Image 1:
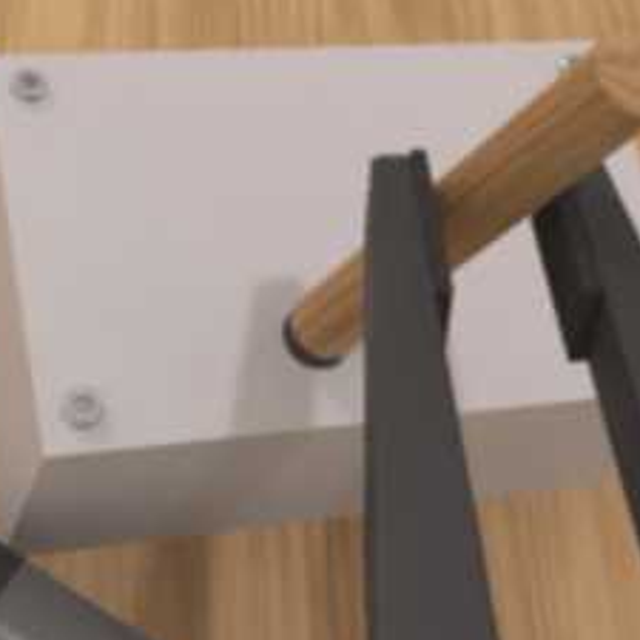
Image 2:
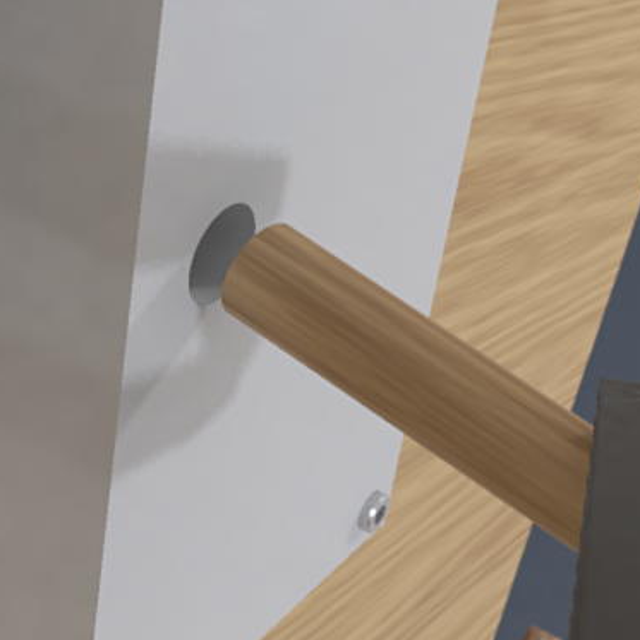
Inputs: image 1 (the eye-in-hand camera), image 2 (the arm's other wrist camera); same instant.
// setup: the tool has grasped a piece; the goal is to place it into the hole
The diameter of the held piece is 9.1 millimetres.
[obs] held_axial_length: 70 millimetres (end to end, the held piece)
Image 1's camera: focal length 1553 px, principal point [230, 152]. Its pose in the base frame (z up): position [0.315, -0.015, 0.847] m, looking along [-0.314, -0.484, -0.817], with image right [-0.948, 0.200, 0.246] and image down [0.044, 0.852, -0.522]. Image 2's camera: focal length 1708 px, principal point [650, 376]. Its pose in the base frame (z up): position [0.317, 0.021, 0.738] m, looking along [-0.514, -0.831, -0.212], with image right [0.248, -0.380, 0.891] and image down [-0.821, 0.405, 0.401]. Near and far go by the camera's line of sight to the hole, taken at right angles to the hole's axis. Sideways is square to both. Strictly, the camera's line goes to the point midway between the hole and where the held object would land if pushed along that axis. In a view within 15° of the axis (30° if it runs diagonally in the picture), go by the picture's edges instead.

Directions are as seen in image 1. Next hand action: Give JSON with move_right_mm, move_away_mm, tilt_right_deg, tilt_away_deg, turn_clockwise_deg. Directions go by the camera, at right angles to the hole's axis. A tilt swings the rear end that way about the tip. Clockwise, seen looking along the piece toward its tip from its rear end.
{"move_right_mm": 0.2, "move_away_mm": 0.1, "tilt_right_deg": -9, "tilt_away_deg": 1, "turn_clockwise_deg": 0}
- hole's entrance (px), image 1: [316, 336]
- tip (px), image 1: [323, 324]
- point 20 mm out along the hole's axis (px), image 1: [365, 266]
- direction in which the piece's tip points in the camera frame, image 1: [-0.36, 0.42, 0.83]
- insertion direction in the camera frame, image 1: [-0.25, 0.52, 0.82]
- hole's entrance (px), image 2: [222, 254]
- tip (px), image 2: [258, 269]
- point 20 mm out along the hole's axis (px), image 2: [424, 347]
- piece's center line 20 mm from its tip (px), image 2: [442, 392]
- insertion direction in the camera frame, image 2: [-0.89, -0.40, 0.21]
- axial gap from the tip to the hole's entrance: 3.6 mm
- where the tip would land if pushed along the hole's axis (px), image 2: [223, 252]
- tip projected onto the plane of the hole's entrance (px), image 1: [315, 336]
